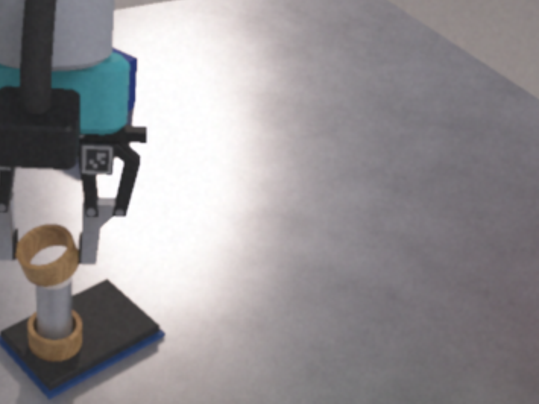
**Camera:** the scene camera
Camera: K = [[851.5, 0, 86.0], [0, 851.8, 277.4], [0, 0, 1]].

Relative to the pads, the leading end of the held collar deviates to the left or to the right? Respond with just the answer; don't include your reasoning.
right
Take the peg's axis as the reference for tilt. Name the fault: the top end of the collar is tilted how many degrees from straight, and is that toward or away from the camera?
7 degrees toward the camera
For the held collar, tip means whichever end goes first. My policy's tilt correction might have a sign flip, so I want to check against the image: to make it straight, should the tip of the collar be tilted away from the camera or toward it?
The tip should be tilted toward the camera.
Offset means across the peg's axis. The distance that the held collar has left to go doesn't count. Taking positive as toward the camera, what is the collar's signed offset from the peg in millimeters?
+7 mm
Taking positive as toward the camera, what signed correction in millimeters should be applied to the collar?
-7 mm
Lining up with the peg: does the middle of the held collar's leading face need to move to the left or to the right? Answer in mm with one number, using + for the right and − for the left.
1
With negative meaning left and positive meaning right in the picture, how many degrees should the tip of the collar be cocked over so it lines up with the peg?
-15°
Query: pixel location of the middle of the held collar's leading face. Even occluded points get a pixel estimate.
[52, 264]
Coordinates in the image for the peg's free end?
[53, 276]
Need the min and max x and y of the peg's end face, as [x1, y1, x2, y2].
[35, 264, 72, 289]
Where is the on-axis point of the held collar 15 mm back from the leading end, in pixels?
[44, 246]
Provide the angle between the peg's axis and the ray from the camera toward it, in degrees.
48°
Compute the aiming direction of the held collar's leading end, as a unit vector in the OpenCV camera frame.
[0.24, 0.63, 0.74]
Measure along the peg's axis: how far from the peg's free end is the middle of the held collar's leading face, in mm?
16 mm
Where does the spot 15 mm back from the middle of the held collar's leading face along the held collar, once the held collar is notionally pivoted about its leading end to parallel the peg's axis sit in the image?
[51, 243]
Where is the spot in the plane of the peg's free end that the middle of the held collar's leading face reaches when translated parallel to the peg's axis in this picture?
[52, 284]
